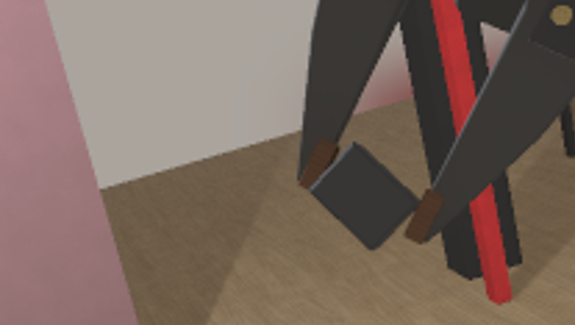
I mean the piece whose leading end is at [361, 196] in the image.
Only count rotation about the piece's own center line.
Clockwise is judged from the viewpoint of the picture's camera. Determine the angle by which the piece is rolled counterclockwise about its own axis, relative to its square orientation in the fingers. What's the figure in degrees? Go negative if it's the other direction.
-17
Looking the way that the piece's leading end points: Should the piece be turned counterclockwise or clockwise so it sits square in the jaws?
Clockwise
